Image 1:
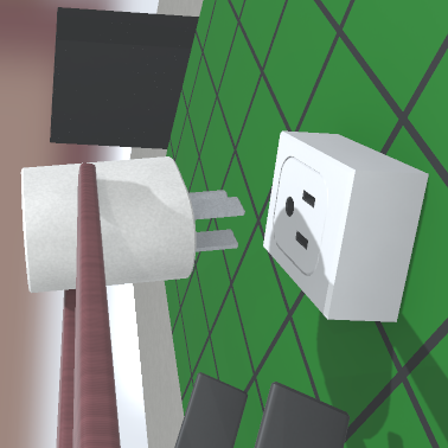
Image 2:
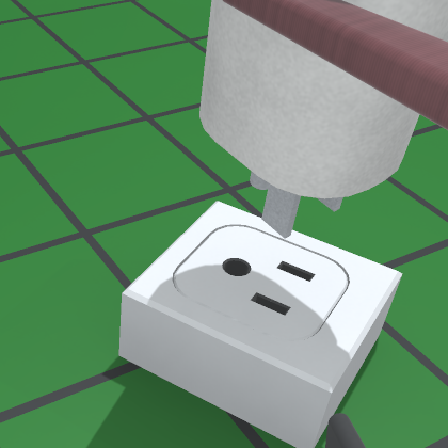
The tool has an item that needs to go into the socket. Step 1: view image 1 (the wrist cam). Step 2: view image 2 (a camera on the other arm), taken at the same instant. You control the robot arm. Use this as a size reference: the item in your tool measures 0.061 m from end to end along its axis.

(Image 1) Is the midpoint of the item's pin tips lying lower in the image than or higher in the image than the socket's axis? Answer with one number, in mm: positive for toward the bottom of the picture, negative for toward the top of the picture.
0.2

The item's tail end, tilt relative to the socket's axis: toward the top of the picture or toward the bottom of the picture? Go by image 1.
Down

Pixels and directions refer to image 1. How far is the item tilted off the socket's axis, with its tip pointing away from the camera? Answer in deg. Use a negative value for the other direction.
0

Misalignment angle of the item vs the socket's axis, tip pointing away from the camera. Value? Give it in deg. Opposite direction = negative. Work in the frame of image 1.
0

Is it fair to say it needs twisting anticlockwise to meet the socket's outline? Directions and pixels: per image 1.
Yes

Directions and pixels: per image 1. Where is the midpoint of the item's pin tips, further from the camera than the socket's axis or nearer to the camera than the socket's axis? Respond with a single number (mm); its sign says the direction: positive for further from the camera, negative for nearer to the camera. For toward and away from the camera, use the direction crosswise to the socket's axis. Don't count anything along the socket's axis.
-0.8

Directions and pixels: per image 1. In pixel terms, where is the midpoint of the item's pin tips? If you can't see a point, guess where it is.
(232,210)

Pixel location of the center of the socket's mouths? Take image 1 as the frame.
(297,213)

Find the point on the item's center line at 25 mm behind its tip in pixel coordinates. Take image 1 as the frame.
(148,217)

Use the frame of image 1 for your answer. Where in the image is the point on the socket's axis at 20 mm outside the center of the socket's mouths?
(231,209)

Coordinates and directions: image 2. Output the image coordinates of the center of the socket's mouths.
(261,277)

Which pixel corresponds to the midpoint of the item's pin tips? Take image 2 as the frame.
(281,200)

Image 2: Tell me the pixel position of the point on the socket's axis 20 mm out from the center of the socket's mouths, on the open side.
(277,199)

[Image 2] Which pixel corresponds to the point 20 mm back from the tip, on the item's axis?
(302,114)

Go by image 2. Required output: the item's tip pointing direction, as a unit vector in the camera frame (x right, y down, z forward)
[-0.01, 0.65, 0.76]

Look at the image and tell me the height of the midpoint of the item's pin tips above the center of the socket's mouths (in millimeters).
20.1

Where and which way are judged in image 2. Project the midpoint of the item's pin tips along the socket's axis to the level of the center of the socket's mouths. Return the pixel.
(264,278)

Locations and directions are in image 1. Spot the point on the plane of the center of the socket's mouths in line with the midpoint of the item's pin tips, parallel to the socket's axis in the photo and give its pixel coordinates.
(298,213)
